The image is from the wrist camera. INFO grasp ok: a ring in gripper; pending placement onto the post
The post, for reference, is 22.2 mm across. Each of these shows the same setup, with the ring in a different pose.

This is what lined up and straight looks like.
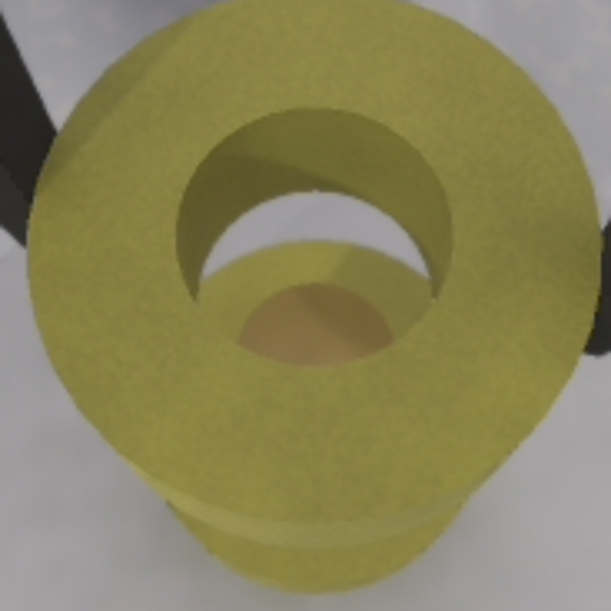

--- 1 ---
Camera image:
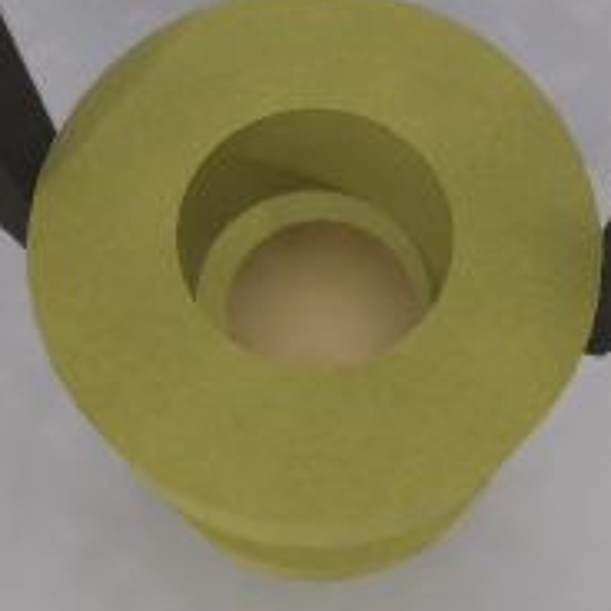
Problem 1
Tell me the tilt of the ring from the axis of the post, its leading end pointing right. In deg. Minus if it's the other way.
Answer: -1
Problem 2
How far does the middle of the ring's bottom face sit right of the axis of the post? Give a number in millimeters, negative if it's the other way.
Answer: -0.9
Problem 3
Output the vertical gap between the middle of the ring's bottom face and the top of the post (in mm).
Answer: 3.3 mm

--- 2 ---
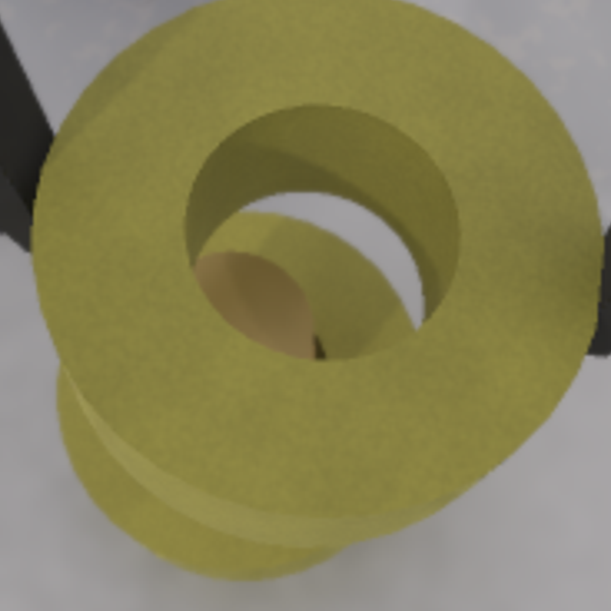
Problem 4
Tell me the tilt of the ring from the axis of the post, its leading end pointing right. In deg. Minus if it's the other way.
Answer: -5
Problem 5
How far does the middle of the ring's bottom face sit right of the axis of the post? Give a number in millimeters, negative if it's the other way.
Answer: 10.0
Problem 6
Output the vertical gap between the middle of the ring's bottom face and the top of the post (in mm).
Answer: 17.7 mm

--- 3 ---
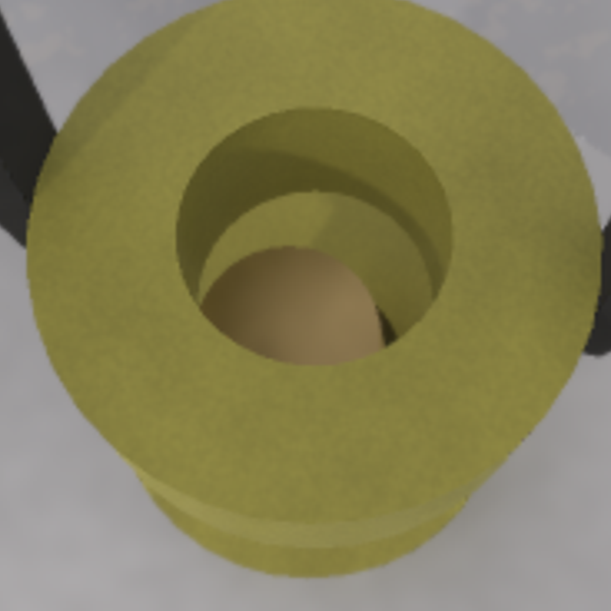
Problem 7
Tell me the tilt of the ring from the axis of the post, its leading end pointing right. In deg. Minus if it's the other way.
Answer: -6
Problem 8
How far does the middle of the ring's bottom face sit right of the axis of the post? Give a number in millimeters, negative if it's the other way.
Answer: 3.9
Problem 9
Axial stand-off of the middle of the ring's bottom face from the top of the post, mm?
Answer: Hard to tell from nearly end-on: probably 0 to 14 mm. A side view would settle it.

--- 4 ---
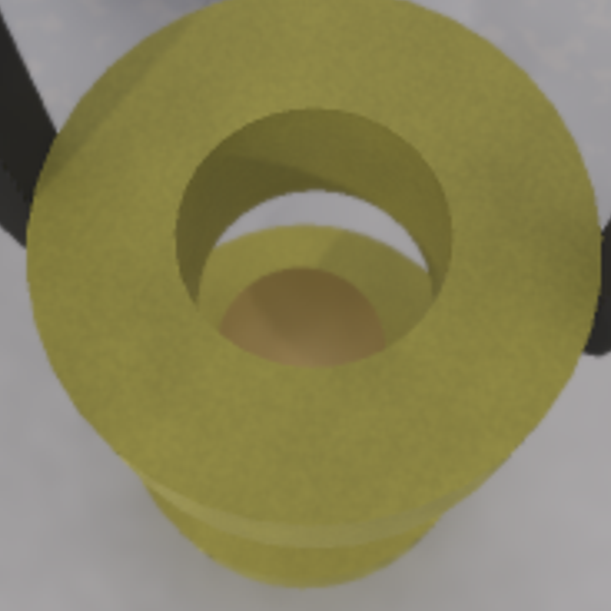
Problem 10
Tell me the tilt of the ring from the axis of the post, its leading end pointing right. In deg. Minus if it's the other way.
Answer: 0
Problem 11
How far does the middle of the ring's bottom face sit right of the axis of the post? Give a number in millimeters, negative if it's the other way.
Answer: 2.0
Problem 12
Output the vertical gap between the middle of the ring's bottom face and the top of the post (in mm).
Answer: 21.1 mm

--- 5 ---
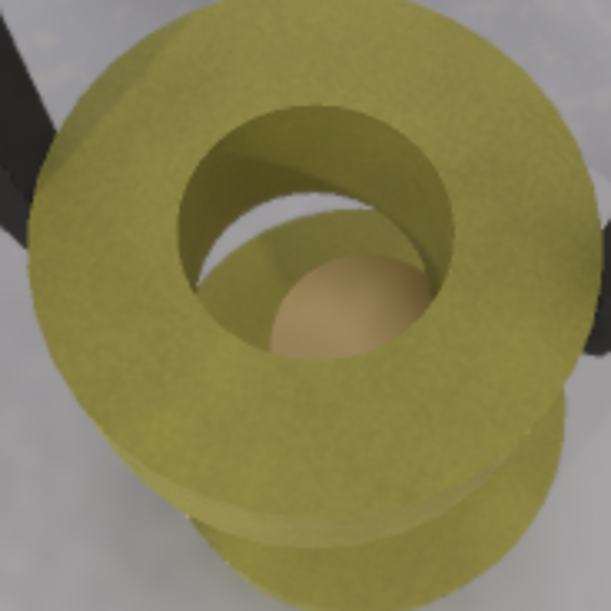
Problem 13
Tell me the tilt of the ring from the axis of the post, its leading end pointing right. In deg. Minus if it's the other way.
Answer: -1
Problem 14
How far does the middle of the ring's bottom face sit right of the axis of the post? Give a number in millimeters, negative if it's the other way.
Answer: -6.5
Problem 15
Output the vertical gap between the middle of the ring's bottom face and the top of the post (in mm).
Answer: 1.5 mm
